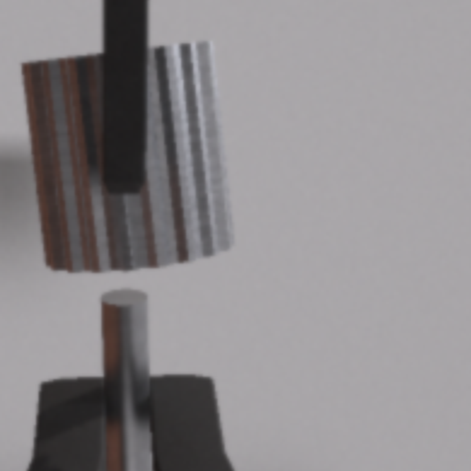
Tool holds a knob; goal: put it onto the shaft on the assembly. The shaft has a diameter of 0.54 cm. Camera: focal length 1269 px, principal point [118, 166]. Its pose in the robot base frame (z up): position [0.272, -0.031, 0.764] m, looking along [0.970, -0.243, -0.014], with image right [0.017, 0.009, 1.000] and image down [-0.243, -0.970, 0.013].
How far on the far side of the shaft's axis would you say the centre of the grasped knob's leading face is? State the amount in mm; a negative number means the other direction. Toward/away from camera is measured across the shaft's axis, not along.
-8.7
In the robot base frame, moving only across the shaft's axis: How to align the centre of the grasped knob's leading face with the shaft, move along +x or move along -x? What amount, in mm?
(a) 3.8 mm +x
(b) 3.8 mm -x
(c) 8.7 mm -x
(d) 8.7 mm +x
d
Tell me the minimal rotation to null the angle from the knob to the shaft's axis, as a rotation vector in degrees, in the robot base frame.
[5, 0, 9]
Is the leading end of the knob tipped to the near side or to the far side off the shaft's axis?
Near side
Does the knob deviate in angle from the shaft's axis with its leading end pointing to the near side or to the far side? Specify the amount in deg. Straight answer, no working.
Near side, 9°
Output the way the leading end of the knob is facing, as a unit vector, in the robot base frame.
[-0.16, -0.98, 0.13]
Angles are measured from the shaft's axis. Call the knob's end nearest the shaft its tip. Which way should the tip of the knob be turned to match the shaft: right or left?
Left
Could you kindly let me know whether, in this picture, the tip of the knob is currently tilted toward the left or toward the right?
The tip is tilted toward the right.
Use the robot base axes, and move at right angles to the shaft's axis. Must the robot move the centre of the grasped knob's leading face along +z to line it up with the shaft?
No
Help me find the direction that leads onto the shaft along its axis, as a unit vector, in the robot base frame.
[0.00, -1.00, 0.04]
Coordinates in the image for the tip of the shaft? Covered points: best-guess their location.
[124, 297]
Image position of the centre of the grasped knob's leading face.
[140, 254]
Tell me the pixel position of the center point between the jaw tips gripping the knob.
[122, 145]
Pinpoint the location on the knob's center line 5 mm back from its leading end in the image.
[134, 207]
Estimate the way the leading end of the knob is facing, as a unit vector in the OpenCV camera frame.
[0.12, 0.99, 0.08]
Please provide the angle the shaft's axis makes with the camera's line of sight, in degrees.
70°
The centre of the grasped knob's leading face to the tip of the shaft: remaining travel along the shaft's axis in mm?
7.9 mm
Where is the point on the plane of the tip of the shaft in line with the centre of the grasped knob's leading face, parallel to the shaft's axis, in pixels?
[141, 324]
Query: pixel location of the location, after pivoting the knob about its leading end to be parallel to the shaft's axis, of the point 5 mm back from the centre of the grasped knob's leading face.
[138, 208]
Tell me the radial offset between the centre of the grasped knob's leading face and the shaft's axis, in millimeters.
8.9 mm
